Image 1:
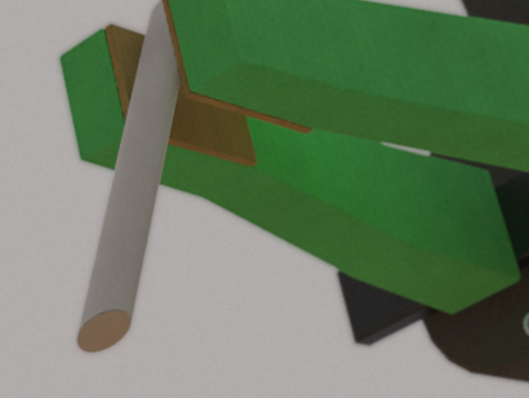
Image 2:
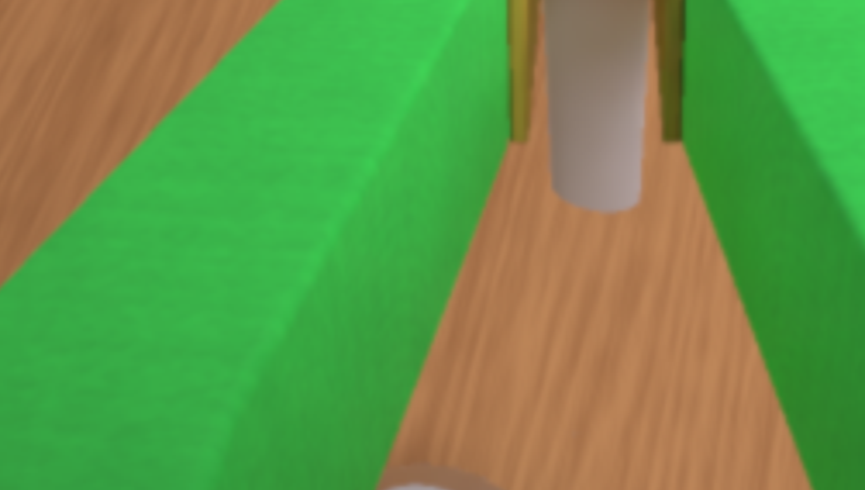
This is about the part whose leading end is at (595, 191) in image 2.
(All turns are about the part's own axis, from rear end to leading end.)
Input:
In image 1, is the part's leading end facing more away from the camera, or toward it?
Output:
Toward

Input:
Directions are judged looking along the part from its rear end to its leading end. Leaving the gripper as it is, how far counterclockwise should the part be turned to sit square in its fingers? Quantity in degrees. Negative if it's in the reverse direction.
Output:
12

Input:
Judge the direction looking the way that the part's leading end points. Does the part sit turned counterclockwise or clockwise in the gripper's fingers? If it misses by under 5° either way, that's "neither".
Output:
Clockwise

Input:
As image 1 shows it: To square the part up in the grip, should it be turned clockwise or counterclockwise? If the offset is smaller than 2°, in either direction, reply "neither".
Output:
Clockwise
